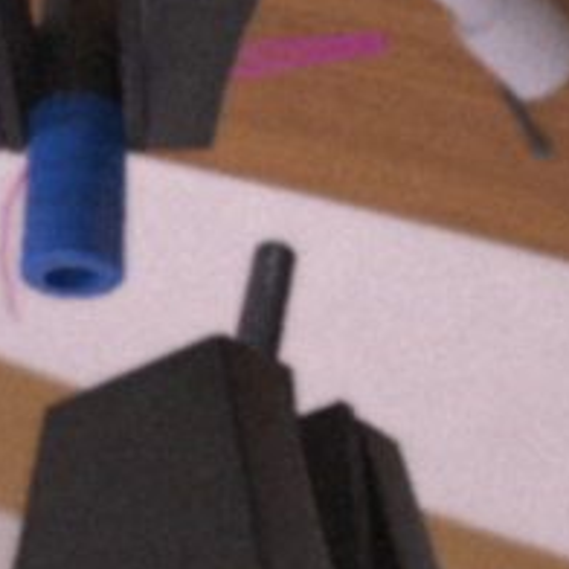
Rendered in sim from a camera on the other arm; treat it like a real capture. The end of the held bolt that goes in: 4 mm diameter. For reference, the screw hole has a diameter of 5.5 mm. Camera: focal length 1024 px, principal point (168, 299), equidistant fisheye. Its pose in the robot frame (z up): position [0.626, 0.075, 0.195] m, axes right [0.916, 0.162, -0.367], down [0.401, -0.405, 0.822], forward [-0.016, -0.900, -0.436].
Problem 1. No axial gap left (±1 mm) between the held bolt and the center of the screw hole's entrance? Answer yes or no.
yes
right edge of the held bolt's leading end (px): (297, 257)
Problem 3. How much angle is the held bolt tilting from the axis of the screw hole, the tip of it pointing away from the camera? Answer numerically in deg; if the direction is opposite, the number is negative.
16.1
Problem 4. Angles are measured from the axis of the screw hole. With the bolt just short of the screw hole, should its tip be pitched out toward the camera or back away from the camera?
Out toward the camera
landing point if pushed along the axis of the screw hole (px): (274, 246)
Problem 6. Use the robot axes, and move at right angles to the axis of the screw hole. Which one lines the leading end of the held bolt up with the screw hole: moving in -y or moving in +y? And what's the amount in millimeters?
9 mm -y
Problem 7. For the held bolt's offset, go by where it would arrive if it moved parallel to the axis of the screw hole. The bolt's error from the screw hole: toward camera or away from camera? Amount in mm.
Toward camera, 6 mm.
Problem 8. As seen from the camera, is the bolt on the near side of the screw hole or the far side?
near
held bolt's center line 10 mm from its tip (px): (257, 343)
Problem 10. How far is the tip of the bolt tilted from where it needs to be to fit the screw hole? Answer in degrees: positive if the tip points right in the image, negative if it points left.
+12.4°
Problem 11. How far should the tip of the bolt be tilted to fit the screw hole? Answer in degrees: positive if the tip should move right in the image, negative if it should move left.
-12.4°
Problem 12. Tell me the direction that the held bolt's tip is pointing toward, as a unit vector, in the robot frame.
[-0.12, -0.23, -0.97]
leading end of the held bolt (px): (275, 253)
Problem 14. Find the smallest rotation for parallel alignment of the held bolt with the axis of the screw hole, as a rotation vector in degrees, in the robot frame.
[13, 15, -5]
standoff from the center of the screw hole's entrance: 1 mm
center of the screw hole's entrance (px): (72, 279)
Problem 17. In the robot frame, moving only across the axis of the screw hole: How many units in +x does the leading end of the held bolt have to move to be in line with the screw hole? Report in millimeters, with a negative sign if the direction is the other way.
-16
